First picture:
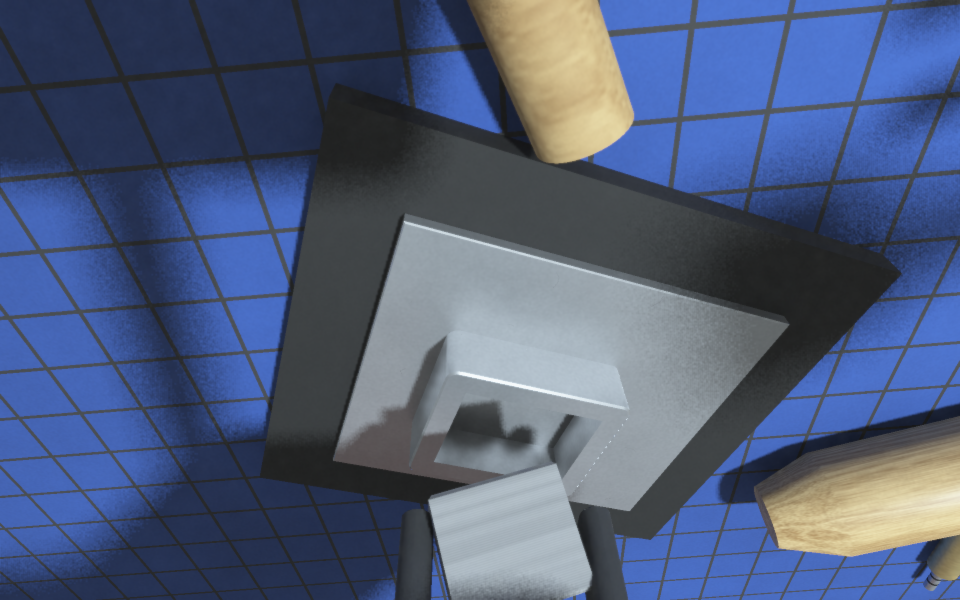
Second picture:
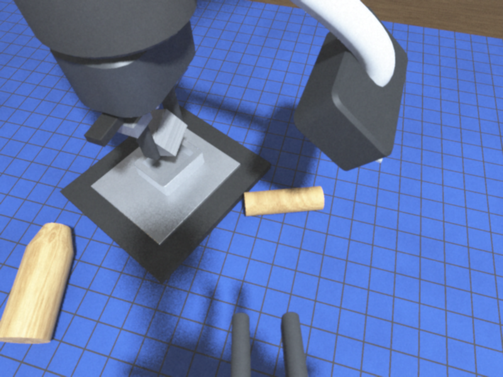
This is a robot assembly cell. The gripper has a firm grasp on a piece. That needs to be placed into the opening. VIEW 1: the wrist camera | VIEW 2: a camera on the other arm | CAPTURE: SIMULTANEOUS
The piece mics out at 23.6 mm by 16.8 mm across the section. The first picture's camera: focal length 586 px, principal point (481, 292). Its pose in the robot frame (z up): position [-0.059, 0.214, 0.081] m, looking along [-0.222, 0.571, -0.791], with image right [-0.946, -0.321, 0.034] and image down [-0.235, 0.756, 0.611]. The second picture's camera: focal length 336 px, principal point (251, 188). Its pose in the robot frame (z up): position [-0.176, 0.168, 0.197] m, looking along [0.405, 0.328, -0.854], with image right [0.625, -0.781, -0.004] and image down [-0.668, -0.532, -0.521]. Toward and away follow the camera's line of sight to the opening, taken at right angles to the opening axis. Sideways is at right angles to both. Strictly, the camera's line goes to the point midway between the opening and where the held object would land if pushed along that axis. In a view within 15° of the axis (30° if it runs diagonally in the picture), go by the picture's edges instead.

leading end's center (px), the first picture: (487, 483)
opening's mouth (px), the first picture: (516, 442)
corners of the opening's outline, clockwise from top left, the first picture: (465, 392), (602, 421), (558, 484), (433, 461)
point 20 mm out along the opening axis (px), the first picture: (524, 530)
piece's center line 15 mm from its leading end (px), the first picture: (511, 568)
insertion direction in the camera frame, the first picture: [-0.03, -0.61, 0.79]
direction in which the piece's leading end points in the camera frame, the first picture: [-0.27, -0.88, 0.39]
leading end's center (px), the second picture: (173, 141)
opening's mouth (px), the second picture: (168, 157)
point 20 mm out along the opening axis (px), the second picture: (161, 139)
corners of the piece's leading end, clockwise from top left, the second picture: (171, 127), (187, 126), (175, 155), (160, 155)
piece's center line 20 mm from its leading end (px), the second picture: (152, 126)
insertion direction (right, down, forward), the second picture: [0.00, 0.52, 0.85]
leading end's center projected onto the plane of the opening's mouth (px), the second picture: (177, 152)
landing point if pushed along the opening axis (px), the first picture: (485, 430)

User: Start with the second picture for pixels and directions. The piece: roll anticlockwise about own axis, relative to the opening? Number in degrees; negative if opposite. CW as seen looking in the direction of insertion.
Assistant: 17.8

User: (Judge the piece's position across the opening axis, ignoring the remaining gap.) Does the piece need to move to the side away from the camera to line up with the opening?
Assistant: No

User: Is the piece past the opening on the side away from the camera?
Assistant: Yes

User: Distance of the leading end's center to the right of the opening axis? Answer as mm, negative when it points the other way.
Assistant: 7.3

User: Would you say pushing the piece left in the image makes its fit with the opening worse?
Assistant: No
